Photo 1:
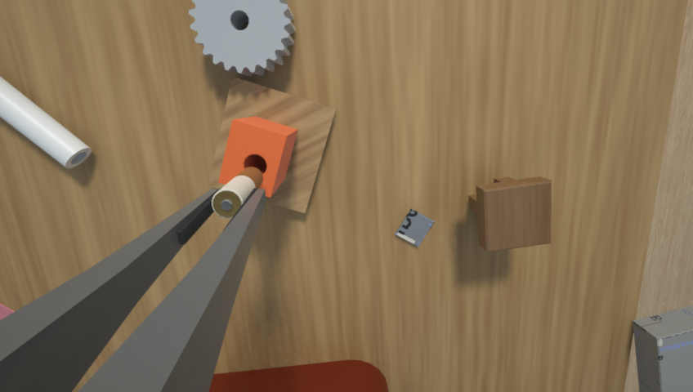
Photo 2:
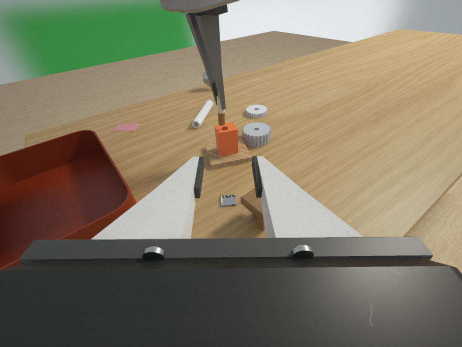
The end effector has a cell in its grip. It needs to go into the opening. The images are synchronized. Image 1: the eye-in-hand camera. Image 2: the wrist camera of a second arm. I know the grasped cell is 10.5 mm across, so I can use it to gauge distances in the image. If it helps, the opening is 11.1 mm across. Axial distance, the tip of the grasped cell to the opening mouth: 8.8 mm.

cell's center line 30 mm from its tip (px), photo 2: (221, 105)
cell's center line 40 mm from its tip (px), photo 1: (230, 201)
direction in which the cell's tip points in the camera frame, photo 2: [0.01, 0.71, 0.70]
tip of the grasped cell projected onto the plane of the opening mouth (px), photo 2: (222, 129)
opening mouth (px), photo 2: (224, 128)
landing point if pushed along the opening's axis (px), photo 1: (256, 174)
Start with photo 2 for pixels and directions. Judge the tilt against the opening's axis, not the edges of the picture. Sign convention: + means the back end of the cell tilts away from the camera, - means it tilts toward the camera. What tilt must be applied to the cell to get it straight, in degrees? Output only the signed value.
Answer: +3.2
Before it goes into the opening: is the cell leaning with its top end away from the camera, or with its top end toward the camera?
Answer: toward
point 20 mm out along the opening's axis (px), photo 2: (223, 116)
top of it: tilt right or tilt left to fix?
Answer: left
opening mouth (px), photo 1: (255, 166)
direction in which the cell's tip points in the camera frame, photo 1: [-0.08, -0.23, 0.97]
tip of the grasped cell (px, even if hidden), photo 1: (251, 177)
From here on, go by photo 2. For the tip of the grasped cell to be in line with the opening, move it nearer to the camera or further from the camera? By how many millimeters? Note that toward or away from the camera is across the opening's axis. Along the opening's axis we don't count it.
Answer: further, 2.3 mm
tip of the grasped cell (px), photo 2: (221, 124)
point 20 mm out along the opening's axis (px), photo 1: (243, 174)
